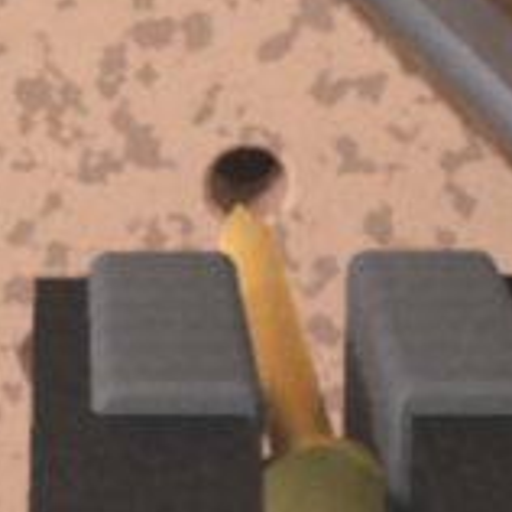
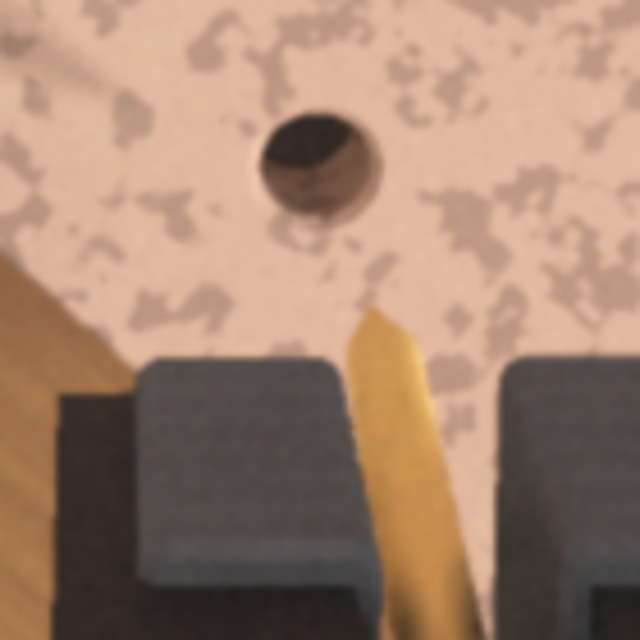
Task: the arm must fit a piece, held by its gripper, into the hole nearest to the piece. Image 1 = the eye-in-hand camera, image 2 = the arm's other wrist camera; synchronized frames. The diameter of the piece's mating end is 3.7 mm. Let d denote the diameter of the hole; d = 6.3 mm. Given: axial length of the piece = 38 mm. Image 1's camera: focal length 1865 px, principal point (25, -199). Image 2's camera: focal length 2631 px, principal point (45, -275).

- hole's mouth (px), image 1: (249, 186)
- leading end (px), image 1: (238, 207)
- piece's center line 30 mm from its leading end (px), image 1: (299, 431)
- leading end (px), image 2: (372, 309)
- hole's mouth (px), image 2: (316, 168)
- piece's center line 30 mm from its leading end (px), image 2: (437, 632)
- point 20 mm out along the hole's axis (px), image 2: (367, 326)
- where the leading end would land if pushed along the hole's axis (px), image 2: (343, 223)
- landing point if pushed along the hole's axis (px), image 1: (230, 147)
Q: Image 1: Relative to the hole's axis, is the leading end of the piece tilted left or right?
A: left
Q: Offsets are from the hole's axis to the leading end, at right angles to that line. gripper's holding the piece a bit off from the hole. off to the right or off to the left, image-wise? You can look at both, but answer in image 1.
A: to the left
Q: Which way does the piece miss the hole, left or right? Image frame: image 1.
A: left
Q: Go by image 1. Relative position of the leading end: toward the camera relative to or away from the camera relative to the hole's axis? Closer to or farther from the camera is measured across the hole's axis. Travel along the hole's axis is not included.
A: toward
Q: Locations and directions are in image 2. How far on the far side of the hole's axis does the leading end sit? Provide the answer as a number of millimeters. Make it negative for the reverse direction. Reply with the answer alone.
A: +4
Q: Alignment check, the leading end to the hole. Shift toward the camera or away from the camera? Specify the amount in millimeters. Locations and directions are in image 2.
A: toward, 4 mm
